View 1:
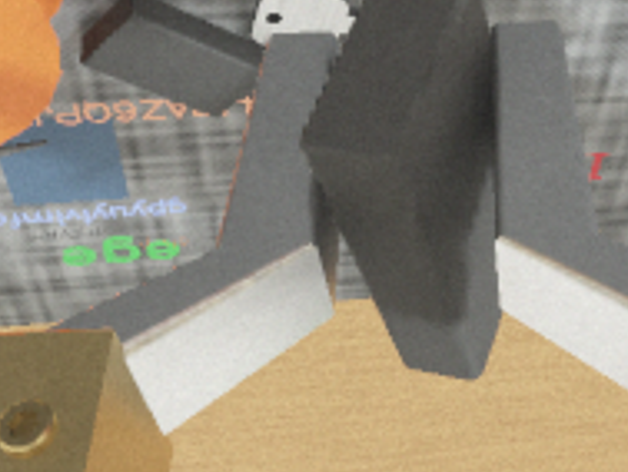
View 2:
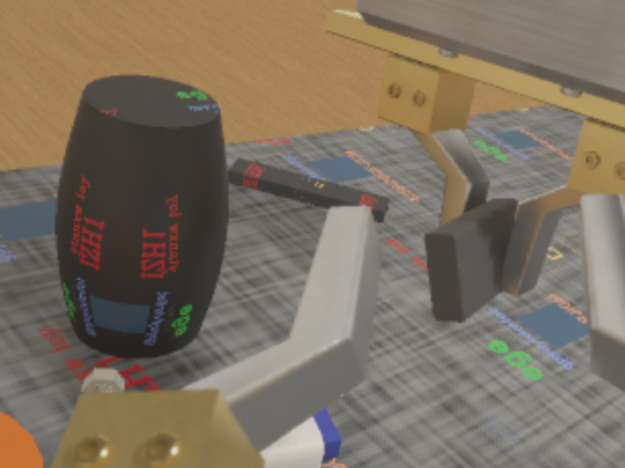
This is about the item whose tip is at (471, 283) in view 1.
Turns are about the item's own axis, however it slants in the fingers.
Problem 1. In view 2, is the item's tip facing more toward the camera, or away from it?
Toward
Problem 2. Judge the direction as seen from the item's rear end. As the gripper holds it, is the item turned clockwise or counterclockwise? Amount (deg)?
18 degrees clockwise
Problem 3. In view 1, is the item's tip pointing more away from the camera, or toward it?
Away
